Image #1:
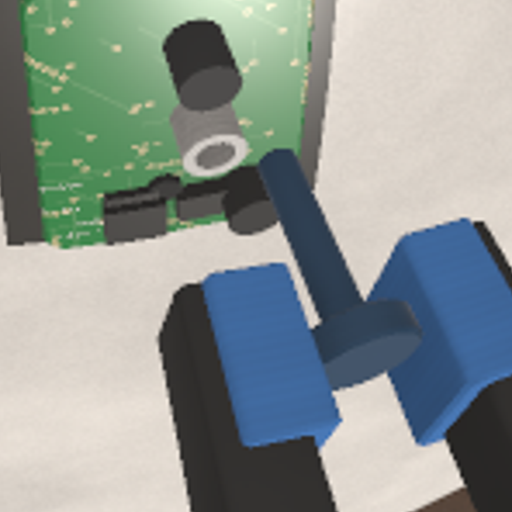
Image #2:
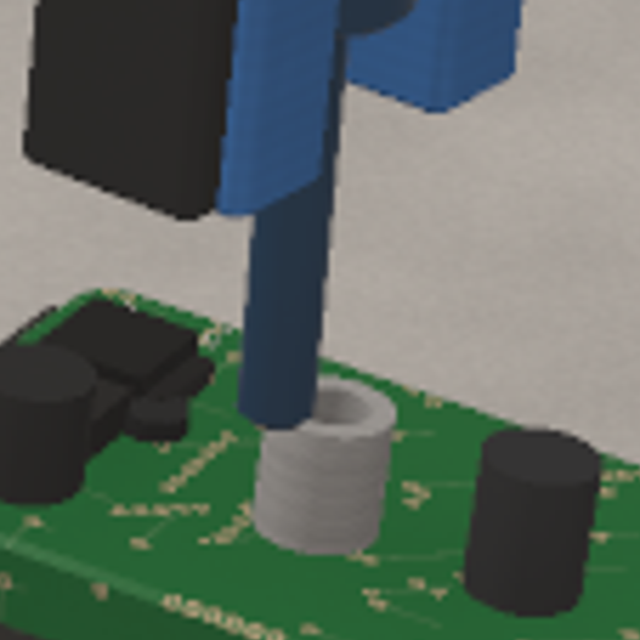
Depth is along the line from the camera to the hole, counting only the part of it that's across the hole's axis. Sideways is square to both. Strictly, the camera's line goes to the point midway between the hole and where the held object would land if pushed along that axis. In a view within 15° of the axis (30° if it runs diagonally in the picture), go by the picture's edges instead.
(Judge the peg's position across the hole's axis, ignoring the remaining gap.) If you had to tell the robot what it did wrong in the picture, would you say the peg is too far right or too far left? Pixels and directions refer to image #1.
I'd say it's too far right.
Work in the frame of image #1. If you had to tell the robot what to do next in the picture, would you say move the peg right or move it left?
I'd say move it left.
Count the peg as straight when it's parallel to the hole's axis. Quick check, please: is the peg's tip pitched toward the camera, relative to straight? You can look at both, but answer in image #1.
Yes
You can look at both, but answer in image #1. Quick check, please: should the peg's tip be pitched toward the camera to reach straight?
No
